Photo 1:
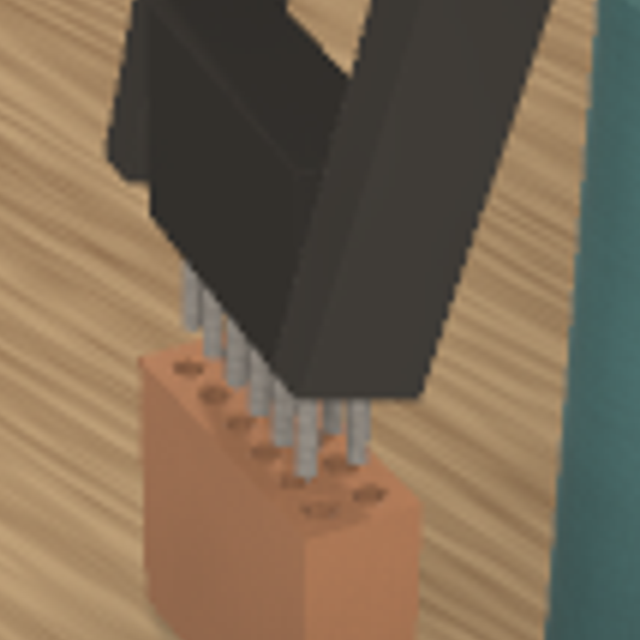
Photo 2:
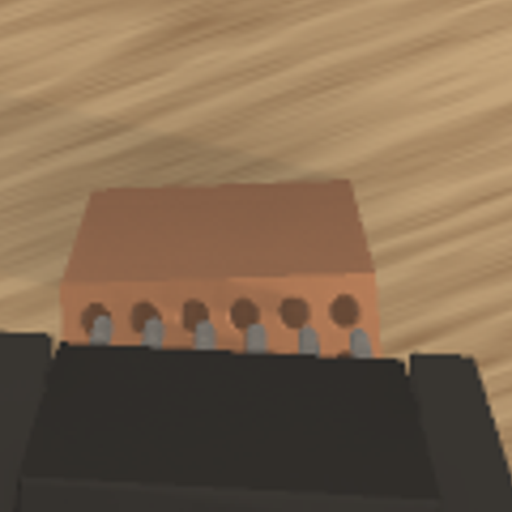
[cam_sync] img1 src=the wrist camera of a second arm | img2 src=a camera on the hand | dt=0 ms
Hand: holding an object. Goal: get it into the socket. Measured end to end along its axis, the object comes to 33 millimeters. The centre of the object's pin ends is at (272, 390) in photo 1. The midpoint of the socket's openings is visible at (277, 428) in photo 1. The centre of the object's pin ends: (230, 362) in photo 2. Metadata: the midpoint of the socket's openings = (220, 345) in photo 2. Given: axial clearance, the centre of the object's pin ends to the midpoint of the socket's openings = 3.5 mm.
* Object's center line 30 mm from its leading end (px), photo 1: (277, 98)
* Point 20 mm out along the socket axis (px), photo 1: (278, 241)
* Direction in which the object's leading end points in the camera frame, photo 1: [-0.10, 0.73, 0.68]
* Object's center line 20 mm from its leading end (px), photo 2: (228, 478)
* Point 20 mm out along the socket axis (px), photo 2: (217, 452)
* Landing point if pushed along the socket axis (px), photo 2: (230, 345)
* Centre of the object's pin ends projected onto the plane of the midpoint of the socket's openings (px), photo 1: (272, 422)
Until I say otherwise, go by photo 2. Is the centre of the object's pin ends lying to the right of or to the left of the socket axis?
Right
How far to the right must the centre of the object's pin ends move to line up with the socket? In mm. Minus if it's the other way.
-1.0
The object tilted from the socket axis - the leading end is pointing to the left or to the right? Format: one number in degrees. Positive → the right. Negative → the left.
0.3
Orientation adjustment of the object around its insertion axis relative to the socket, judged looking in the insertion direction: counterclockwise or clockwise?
counterclockwise
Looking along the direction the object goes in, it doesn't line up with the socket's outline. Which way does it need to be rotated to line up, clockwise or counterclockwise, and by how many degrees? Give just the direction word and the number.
counterclockwise 4.3
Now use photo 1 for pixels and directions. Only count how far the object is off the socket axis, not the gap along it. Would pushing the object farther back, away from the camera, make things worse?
Yes
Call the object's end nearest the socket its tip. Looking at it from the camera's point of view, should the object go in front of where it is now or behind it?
front
